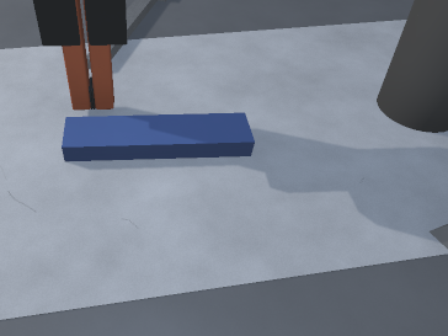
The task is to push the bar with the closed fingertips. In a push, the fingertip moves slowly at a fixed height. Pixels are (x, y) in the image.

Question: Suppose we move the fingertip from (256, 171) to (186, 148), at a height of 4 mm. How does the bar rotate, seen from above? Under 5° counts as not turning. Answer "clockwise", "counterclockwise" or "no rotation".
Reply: counterclockwise
